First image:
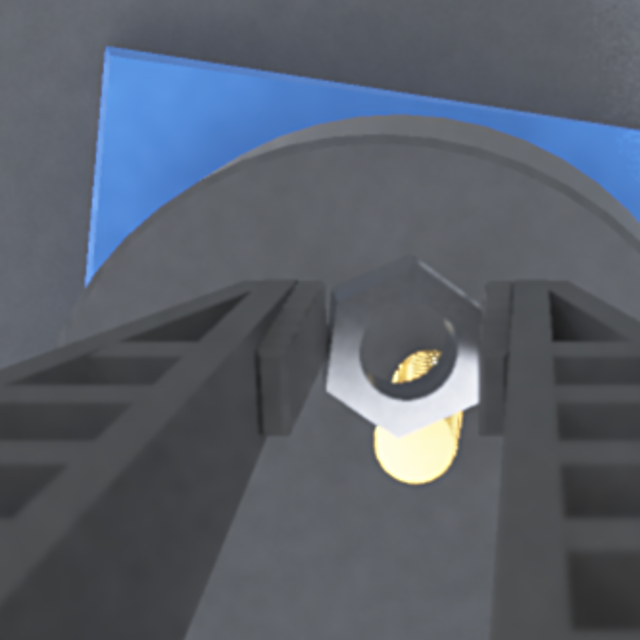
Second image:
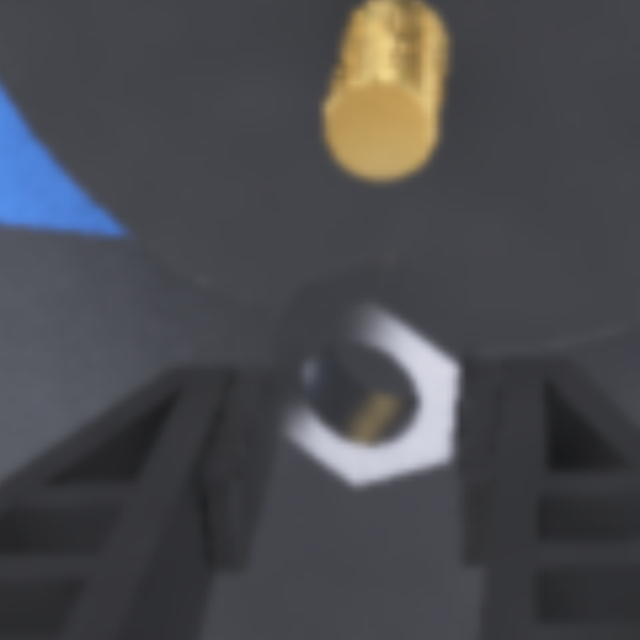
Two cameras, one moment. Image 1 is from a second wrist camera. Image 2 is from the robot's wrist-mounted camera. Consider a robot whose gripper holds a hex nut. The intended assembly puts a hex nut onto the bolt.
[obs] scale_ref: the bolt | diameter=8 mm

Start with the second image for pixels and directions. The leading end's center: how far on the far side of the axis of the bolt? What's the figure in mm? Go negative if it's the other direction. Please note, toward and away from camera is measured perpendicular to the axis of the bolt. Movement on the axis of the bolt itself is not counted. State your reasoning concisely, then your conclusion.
The second image: leading end at (390, 346), bolt at (378, 130)
The first image: leading end at (399, 335), bolt at (415, 446)
Let g be the gap along the axis, d the offset away from the second image's camera, and s the offset to the right in the second image
s ≈ 3.5 mm
In the second image it looks 14.5 mm out along the axis: 0.36 g + 0.93 d - 0.03 s = 14.5
In the first image it looks -9.0 mm out along the axis: 0.36 g - 0.93 d + 0.02 s = -9.0
Solving: g = 7.7 mm, d = 12.7 mm
So: +12.7
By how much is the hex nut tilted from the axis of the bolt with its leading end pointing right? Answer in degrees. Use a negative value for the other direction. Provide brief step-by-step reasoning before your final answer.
Leading end at (390, 346)
10 mm back along its center line: (347, 418)
If it were straight, that would be at (379, 412)
The difference has a component of 30.7 px left
At about 15.24 px/mm, that's 30.7 / 15.24 = 2.0 mm
Its tail end leans asin(2.0 / 10) = 12° that way, so its leading end points right
So: +12
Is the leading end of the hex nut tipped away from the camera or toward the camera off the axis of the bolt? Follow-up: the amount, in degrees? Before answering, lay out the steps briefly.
Leading end at (390, 346)
10 mm back along its center line: (347, 418)
If it were straight, that would be at (379, 412)
The difference has a component of 14.2 px away from the camera
At about 13.35 px/mm, that's 14.2 / 13.35 = 1.1 mm
Its tail end leans asin(1.1 / 10) = 6° that way, so its leading end points toward the camera
So: 6° toward
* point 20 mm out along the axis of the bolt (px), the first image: (393, 535)
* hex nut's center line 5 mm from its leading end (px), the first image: (406, 348)
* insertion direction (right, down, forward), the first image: [0.00, -0.18, 0.98]
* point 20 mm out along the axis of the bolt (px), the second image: (355, 242)
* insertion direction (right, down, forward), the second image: [-0.03, -0.47, 0.88]
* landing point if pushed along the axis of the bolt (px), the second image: (397, 300)
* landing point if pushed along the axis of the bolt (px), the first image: (407, 312)
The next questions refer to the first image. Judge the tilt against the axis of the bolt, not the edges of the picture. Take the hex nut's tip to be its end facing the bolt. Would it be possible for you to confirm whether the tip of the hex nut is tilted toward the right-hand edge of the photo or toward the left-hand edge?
It is tilted toward the left-hand edge.
